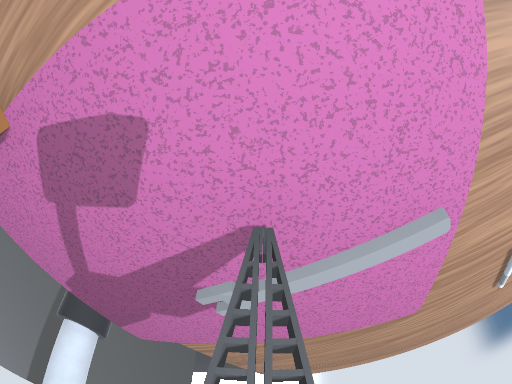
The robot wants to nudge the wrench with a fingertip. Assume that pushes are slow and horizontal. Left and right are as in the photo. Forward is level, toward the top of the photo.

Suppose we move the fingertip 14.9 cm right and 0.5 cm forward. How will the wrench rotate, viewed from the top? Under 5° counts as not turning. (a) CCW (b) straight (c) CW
c

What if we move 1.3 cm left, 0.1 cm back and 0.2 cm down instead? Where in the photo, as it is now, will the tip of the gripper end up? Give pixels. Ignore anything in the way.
(238, 231)
